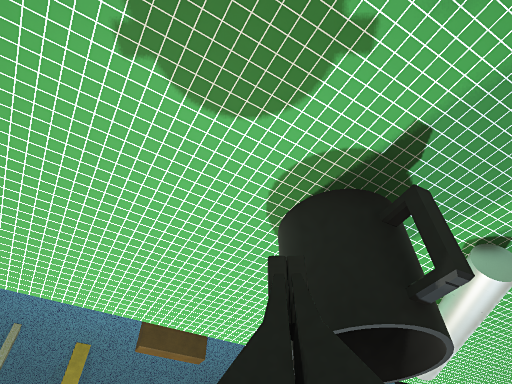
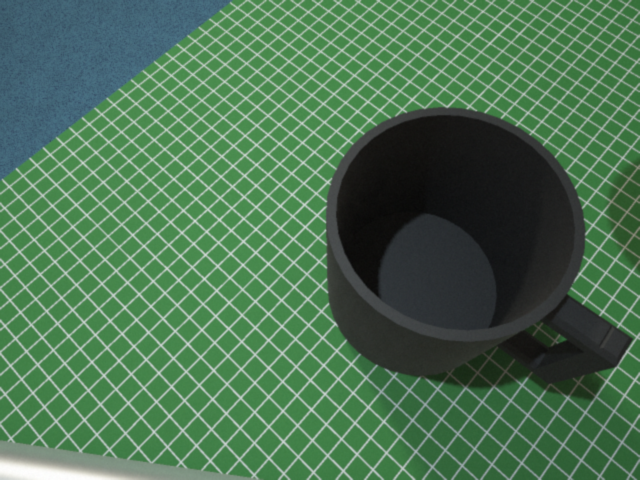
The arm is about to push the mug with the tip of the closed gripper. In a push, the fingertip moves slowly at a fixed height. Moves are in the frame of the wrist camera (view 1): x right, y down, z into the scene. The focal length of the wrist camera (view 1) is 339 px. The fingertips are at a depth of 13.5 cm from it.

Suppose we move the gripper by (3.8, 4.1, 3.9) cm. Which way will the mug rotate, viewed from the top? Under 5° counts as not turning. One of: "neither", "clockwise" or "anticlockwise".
neither

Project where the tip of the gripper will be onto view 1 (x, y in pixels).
(353, 327)

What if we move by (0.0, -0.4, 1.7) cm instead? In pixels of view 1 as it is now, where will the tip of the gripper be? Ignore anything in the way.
(282, 248)
